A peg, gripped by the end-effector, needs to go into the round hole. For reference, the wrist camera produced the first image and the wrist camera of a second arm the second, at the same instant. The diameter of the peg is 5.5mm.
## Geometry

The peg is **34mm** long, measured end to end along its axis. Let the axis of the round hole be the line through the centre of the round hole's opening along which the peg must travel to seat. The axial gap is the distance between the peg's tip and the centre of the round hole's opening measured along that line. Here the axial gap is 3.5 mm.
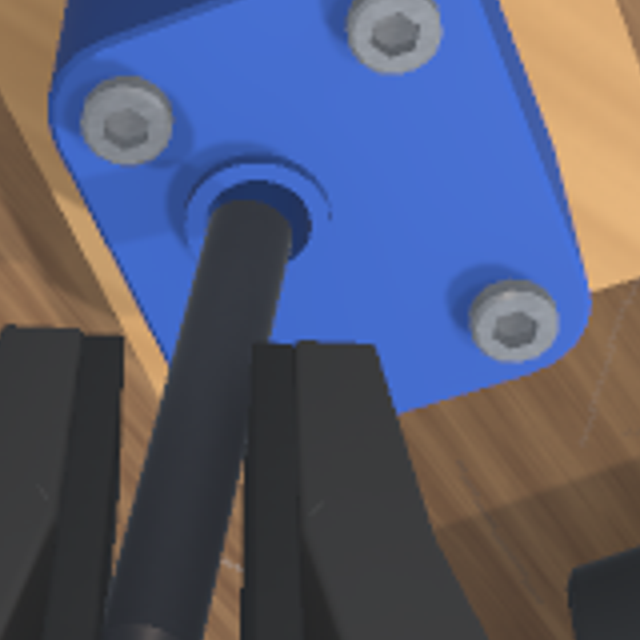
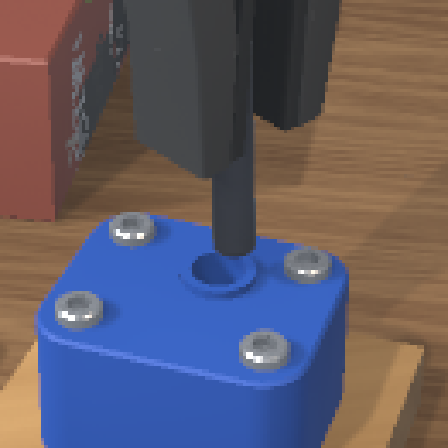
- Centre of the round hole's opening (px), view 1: (257, 225)
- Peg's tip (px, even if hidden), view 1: (252, 223)
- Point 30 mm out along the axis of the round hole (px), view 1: (257, 525)
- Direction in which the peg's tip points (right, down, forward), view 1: [0.20, -0.64, 0.74]
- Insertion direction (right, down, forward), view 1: [0.05, -0.50, 0.87]
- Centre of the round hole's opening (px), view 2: (218, 268)
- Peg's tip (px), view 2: (235, 252)
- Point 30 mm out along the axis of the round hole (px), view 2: (220, 62)
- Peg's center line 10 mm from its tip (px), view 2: (233, 176)
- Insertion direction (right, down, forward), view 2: [-0.01, 0.89, 0.46]
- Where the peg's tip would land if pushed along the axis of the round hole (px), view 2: (234, 275)
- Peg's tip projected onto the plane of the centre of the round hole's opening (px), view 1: (252, 195)

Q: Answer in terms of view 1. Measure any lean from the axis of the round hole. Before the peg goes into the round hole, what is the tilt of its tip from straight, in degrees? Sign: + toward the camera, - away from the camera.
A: +11°

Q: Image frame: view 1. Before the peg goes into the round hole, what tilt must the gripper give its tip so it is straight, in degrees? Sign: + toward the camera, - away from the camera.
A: -11°

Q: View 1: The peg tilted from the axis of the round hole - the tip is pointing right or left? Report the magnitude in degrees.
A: Right, 9°

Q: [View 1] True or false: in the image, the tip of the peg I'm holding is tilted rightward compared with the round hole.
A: True

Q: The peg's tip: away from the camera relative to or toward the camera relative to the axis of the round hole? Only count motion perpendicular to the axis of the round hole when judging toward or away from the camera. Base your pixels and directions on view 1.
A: Toward

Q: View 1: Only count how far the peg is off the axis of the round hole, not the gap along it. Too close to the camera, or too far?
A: Too close.

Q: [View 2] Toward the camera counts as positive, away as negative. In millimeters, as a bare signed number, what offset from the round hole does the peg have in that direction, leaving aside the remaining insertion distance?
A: 1.2

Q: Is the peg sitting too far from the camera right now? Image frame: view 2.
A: No

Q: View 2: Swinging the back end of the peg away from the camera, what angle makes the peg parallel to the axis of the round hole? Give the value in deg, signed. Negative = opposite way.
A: -14

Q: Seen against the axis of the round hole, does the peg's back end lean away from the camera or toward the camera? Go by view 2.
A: Away
